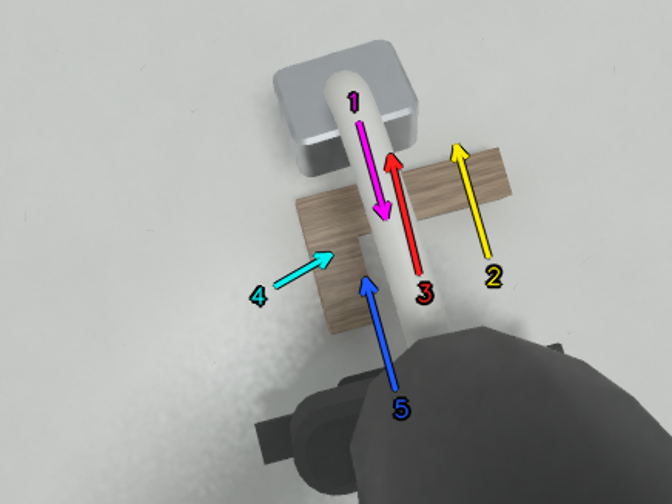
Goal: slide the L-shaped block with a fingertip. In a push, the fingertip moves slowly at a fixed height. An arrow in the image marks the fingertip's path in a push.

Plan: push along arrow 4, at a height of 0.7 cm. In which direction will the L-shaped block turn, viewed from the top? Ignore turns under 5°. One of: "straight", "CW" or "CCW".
straight
